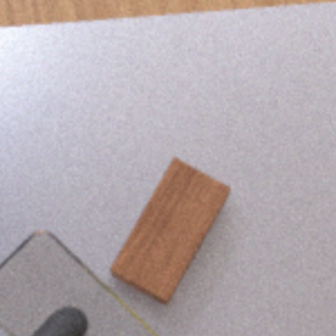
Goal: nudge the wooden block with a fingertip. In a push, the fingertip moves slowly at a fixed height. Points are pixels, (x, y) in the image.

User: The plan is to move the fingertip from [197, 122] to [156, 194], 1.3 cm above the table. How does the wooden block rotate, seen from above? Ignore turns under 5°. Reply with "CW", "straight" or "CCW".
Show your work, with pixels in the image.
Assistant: In the image, it goes mostly down.
The center of mass is at [170, 231].
The push's line passes left of the center of mass.
Pushing down, left of the center of mass, turns it counterclockwise.
Answer: CCW
